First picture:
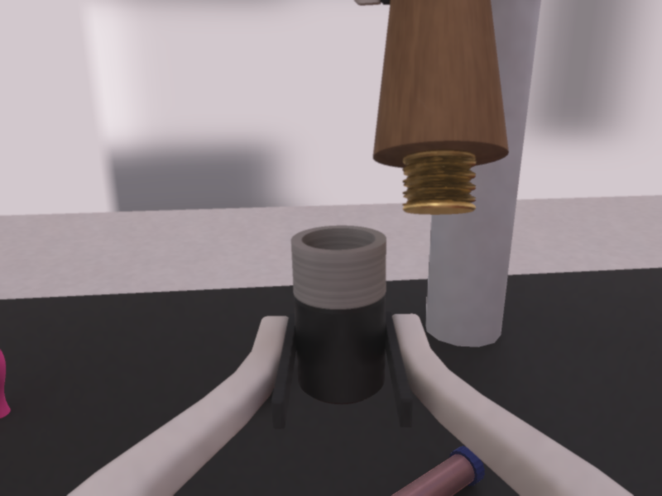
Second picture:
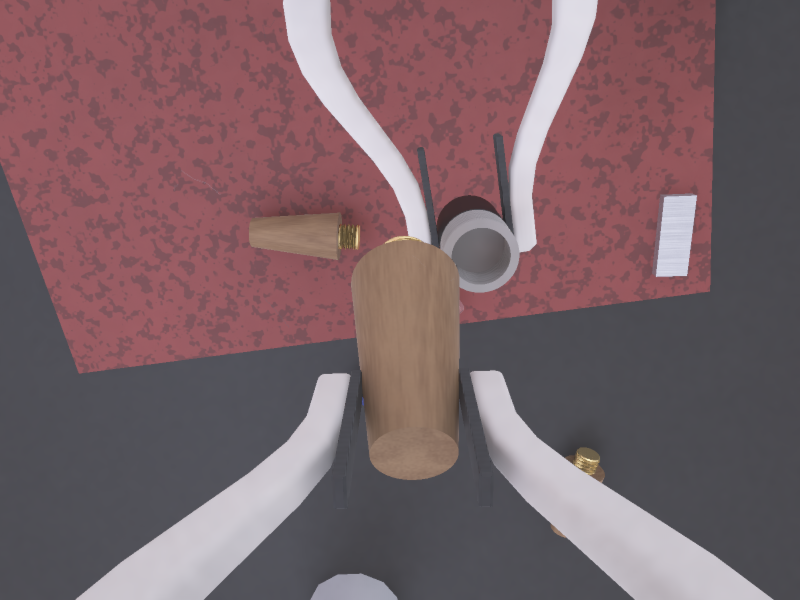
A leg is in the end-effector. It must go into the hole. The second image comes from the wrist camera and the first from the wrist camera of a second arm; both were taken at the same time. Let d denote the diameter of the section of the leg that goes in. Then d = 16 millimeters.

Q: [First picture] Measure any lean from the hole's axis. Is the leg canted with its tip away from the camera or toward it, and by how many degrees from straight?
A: Tip toward the camera, 20°
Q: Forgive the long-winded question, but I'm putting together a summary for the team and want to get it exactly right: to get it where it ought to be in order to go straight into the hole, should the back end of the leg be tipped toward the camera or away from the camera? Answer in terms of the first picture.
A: Toward
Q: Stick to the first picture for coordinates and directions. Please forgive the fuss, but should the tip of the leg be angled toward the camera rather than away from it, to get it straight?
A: No
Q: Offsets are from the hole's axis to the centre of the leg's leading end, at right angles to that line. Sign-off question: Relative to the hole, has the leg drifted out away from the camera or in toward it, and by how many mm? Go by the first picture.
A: In toward the camera, 3 mm
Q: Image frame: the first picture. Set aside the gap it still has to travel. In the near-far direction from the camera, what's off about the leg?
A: It's too near the camera.
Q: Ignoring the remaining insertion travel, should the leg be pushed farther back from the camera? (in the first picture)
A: Yes.
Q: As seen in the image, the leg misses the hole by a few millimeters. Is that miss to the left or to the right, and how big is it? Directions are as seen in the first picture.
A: To the right, 22 mm
